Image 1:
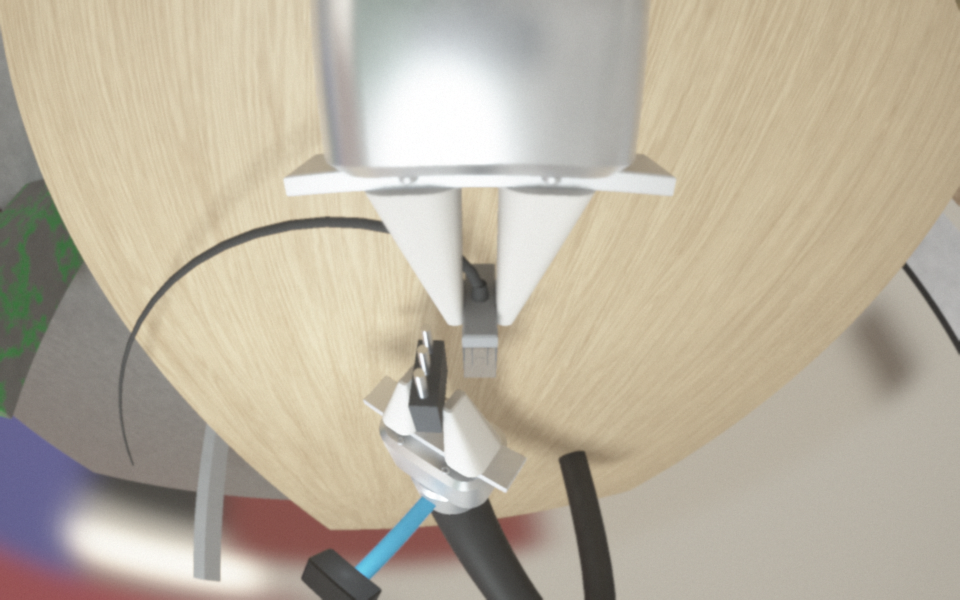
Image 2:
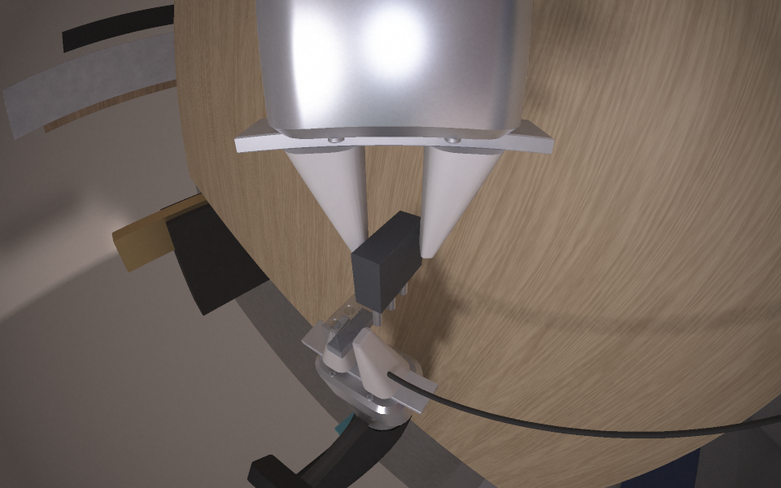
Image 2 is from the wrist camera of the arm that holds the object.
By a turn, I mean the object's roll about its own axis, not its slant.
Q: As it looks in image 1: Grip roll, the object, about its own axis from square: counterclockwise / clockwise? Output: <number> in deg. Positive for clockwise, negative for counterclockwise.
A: -31

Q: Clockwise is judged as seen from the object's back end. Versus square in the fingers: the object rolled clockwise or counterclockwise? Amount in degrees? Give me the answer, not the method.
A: clockwise, 31 degrees

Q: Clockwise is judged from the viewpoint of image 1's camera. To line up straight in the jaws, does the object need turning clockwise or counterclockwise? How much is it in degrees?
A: clockwise, 31 degrees
